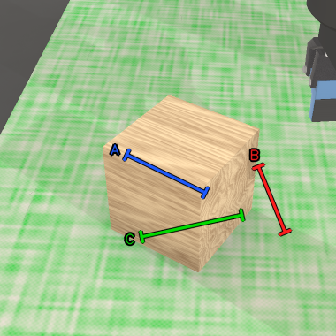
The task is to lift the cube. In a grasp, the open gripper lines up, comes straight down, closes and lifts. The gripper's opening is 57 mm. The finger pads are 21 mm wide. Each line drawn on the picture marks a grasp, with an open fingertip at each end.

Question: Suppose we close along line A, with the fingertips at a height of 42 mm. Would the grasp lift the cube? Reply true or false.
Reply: false
